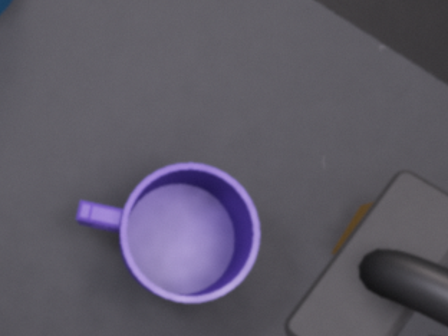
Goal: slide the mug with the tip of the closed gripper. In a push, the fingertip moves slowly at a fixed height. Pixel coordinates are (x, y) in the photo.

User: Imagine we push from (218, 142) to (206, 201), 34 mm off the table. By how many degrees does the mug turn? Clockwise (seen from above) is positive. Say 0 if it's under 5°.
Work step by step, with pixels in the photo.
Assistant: In the photo, it goes mostly down.
The center of mass is at (174, 234).
The push's line passes right of the center of mass.
Pushing down, right of the center of mass, turns it clockwise.
Answer: 21
